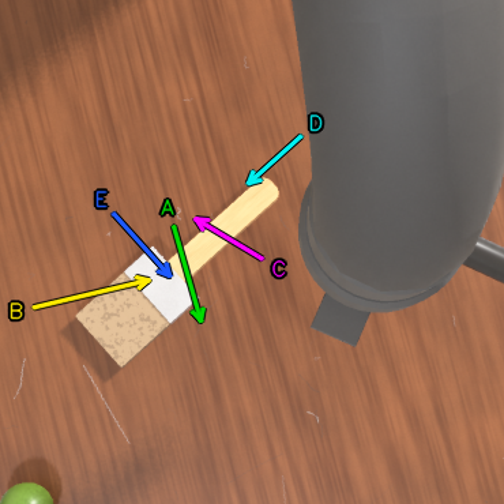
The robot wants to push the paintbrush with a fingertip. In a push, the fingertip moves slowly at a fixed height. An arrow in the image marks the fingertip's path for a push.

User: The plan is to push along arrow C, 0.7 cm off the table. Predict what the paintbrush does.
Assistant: It slides, and turns counterclockwise by about 25° (seen from above).

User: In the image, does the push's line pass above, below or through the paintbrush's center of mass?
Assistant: Above it

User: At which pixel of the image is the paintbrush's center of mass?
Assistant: (170, 277)

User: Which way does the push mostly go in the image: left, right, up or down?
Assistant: left
